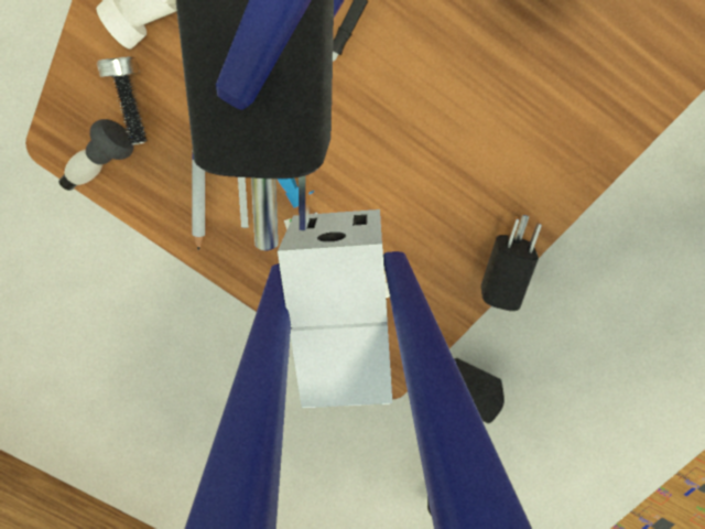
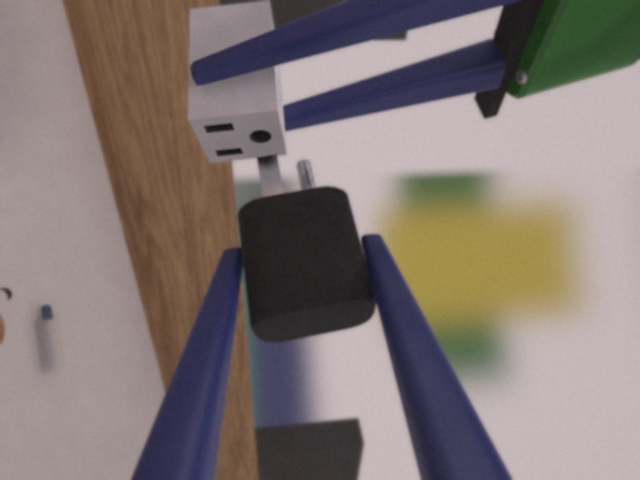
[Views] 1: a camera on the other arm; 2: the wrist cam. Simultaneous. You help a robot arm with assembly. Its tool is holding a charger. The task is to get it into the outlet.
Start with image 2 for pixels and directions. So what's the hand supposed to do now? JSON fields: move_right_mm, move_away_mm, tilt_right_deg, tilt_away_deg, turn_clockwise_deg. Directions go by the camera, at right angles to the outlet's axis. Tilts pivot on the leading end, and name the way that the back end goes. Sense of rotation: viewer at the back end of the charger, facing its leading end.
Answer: {"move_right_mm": -13.2, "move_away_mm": -10.6, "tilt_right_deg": -5, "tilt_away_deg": 8, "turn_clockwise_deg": -1}
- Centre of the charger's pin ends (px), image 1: x=271, y=234
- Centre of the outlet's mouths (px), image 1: x=333, y=228
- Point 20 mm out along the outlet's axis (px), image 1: x=324, y=143
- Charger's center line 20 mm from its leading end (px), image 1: x=268, y=142
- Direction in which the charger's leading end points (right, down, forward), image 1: [-0.04, 0.87, 0.48]
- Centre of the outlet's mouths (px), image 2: x=241, y=138
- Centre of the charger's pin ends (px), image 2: x=285, y=166
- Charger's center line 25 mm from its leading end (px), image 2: x=297, y=231
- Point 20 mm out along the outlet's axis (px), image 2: x=243, y=197
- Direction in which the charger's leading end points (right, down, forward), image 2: [-0.18, -0.85, 0.49]
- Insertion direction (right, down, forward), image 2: [-0.10, -0.92, 0.38]
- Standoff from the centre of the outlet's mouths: 3.7 mm
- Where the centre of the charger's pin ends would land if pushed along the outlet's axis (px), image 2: x=284, y=156
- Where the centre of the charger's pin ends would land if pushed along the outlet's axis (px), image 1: x=274, y=249

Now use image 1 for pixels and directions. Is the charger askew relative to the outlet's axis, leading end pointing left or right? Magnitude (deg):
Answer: 6° left

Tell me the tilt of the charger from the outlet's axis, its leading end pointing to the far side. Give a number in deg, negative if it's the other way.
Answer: 7

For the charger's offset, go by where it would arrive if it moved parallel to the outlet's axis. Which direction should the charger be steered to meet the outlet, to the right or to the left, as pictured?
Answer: It should be steered to the right.

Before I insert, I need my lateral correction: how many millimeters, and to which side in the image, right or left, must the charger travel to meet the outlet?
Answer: 14.0 mm, right
